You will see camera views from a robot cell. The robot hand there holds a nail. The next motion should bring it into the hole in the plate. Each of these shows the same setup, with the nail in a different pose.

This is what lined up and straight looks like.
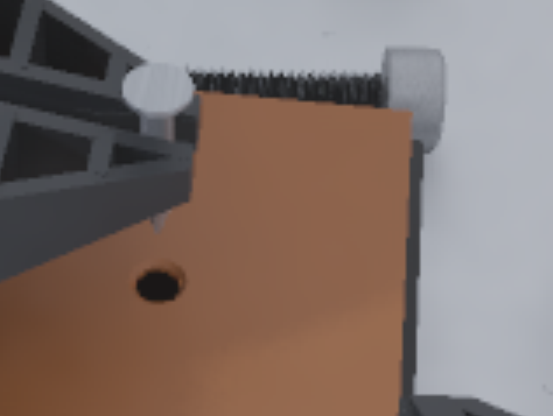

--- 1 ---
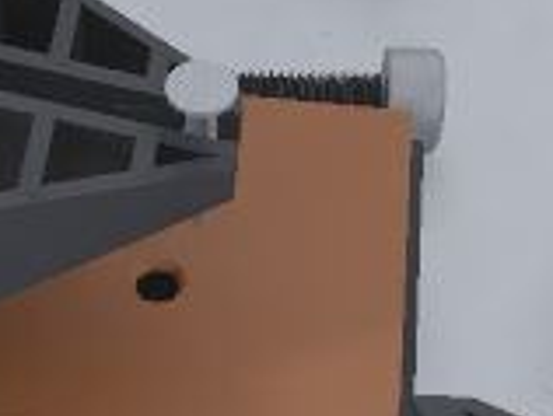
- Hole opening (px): (157, 280)
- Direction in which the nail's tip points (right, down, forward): [0.05, 0.61, 0.79]
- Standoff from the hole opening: 14.8 mm

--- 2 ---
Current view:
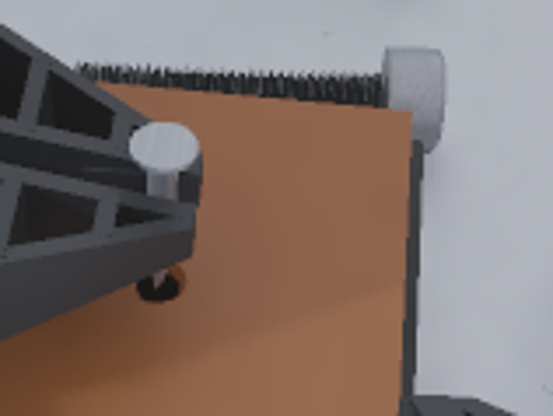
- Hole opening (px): (157, 280)
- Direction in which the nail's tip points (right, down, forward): [0.01, 0.67, 0.74]
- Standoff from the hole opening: 1.0 mm

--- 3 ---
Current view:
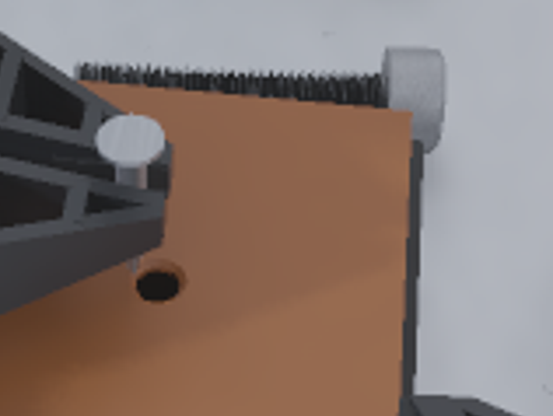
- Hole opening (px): (157, 280)
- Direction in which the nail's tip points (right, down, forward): [0.04, 0.64, 0.77]
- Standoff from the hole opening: 1.0 mm
